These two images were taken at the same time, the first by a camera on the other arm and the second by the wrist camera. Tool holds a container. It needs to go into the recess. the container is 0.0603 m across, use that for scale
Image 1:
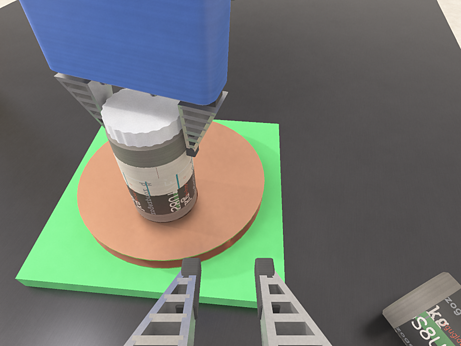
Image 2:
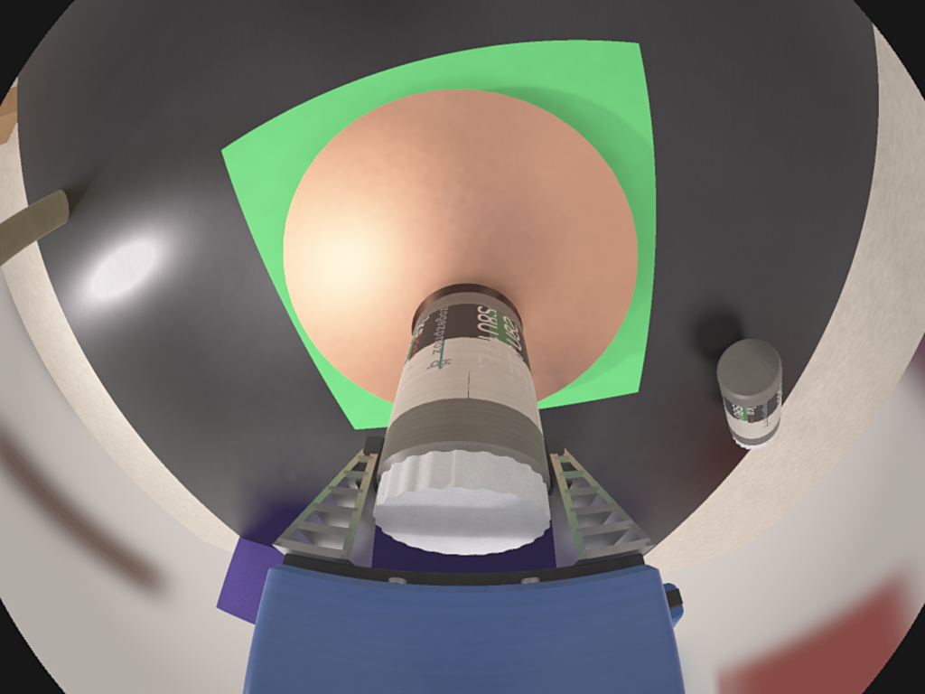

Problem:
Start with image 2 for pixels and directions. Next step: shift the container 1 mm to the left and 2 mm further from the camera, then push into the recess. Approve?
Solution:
No. That move goes the wrong way. Move the container 1 mm to the left and 2 mm nearer to the camera. Then slide it straight in.
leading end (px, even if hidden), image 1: [166, 196]
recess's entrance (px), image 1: [166, 195]
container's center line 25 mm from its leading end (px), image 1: [162, 180]
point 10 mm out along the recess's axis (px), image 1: [165, 189]
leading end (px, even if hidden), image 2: [468, 339]
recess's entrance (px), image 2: [466, 334]
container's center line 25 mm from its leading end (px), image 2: [467, 368]
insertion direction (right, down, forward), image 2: [0.03, -0.60, 0.80]
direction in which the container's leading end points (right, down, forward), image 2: [0.03, -0.60, 0.80]
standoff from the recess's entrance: 2 mm
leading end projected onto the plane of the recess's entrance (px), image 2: [468, 337]
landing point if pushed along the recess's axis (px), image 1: [166, 197]
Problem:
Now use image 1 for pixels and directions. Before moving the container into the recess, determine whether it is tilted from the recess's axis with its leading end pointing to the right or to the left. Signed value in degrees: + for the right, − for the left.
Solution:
0
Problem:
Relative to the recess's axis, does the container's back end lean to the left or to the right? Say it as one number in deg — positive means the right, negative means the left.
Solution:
0
